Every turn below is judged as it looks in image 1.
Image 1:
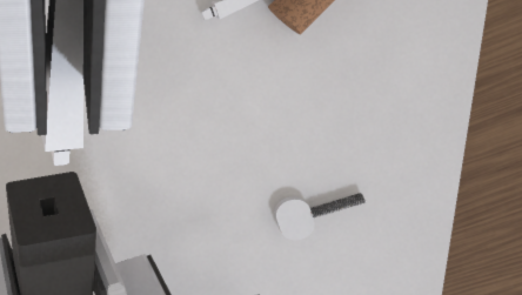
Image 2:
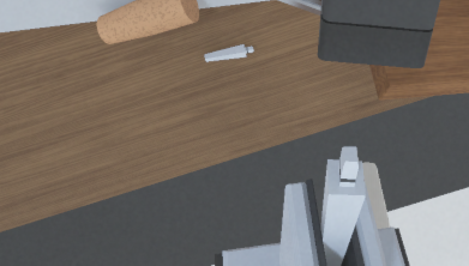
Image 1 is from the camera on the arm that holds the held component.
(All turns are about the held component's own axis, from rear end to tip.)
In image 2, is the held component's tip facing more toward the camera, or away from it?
Toward
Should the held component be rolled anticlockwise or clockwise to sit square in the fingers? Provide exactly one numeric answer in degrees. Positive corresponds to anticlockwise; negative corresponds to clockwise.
-9
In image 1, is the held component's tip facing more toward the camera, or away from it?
Away
